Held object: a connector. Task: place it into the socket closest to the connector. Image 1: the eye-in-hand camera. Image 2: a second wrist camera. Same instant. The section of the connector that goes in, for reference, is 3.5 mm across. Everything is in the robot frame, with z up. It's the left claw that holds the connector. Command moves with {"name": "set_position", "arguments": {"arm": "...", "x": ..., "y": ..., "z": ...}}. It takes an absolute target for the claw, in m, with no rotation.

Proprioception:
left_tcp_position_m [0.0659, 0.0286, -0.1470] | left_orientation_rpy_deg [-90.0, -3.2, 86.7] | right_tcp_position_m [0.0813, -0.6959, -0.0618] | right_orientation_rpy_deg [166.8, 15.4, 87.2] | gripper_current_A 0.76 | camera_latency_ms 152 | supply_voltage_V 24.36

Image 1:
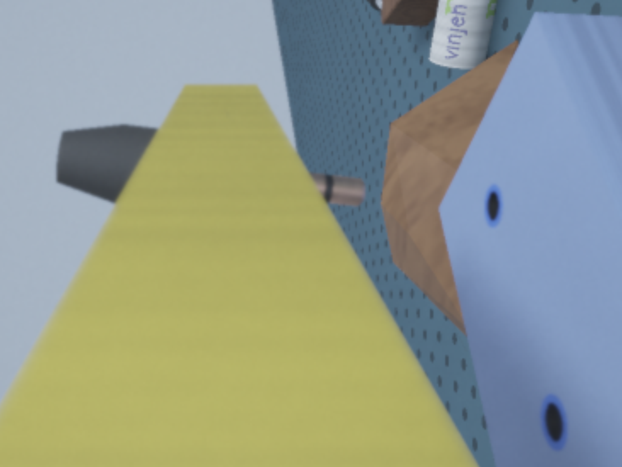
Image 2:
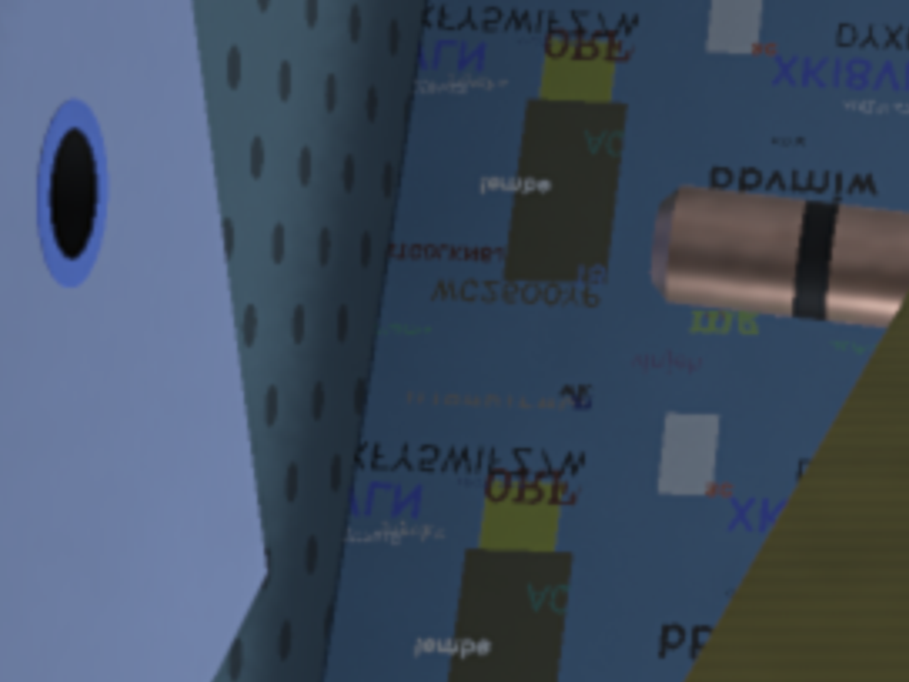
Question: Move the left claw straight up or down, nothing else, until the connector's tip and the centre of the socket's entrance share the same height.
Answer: {"name": "set_position", "arguments": {"arm": "left", "x": 0.0659, "y": 0.0286, "z": -0.1638}}
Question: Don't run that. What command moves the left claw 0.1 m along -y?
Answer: {"name": "set_position", "arguments": {"arm": "left", "x": 0.0659, "y": -0.0714, "z": -0.1470}}
